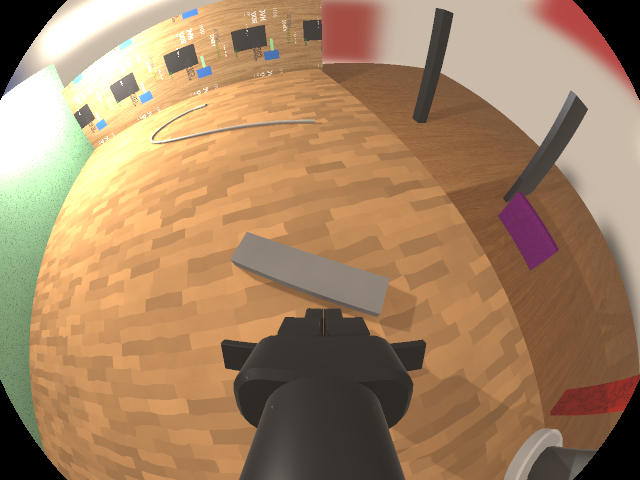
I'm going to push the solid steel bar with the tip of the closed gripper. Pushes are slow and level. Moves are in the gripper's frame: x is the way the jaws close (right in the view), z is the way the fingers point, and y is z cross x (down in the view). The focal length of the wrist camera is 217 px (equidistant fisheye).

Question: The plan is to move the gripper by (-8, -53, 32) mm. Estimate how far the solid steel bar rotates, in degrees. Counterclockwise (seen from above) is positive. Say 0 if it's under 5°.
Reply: 20

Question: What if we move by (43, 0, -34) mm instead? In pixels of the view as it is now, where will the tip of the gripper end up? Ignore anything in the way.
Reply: (390, 339)

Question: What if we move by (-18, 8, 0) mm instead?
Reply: (300, 331)
